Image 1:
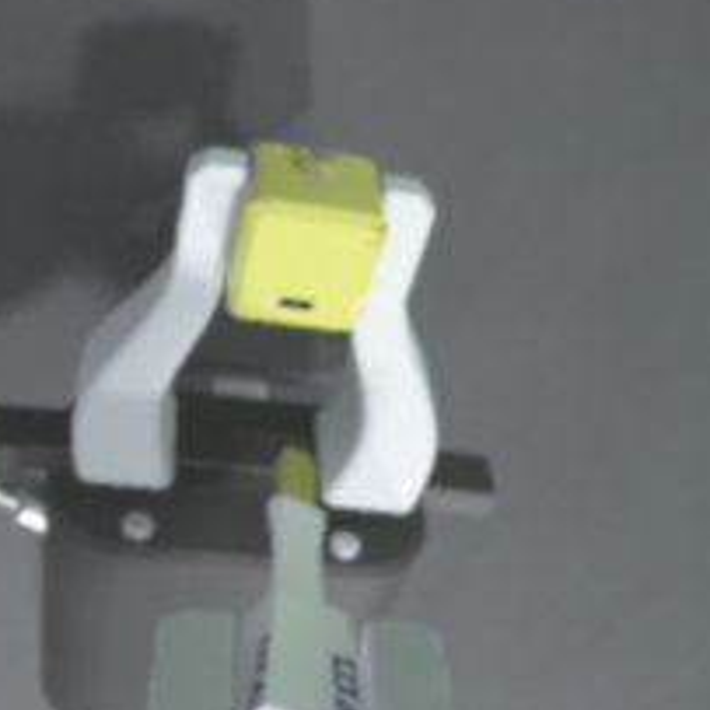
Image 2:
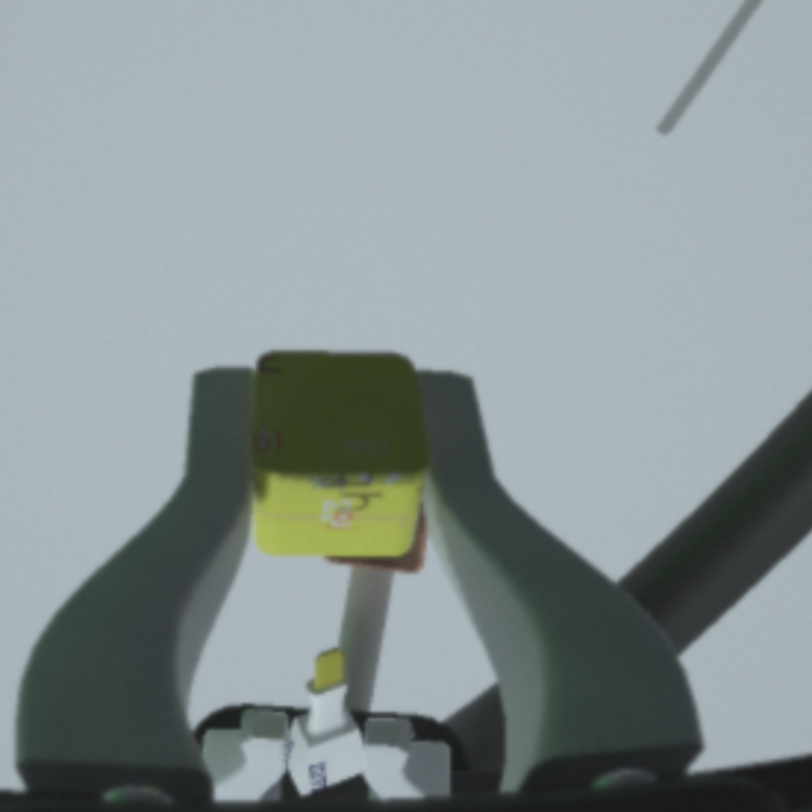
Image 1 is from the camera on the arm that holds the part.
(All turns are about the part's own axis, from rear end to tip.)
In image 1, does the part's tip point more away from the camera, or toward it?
away
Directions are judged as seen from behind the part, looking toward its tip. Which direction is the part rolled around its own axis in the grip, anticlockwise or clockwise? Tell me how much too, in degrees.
clockwise, 27 degrees
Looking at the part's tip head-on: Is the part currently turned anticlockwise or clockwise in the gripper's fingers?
anticlockwise
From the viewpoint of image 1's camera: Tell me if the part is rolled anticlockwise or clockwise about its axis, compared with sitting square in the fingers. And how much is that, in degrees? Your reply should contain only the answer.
clockwise, 27 degrees
